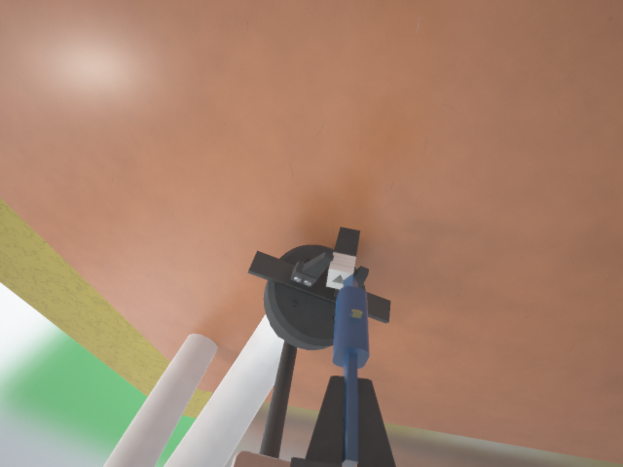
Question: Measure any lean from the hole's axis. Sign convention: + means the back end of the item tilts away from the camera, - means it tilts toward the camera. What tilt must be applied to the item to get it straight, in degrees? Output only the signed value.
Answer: -2.0
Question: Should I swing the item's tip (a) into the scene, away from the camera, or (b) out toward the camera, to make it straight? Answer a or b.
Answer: a
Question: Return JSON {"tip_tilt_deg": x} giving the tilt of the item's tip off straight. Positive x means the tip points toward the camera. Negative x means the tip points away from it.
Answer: {"tip_tilt_deg": 2.0}
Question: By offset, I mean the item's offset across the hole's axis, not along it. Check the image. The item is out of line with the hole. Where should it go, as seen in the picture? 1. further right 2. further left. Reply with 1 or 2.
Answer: 2
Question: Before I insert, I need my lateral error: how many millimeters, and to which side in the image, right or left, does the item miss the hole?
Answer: 7 mm, right
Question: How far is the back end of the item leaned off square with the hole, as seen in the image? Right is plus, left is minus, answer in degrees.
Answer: 6.9°
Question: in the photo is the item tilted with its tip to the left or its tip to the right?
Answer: left
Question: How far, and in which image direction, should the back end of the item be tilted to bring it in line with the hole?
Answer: 6.9° to the left
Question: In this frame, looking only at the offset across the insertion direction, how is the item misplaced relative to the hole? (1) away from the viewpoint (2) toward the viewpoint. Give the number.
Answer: 2
